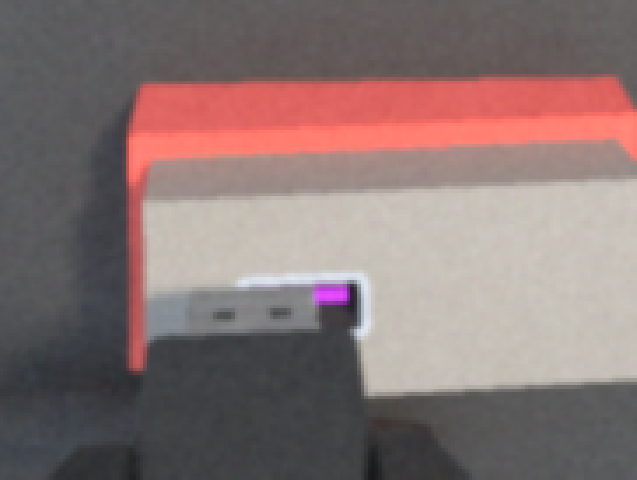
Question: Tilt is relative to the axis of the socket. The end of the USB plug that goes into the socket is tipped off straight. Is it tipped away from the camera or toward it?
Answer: toward

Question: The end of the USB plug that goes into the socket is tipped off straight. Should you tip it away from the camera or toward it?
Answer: away

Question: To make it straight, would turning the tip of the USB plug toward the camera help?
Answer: No

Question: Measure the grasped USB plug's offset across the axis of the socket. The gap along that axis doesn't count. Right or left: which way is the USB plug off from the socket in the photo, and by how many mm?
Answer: Left, 5.0 mm

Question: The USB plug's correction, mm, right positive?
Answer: 5.0 mm

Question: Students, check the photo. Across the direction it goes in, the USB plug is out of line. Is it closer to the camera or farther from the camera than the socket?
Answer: Closer
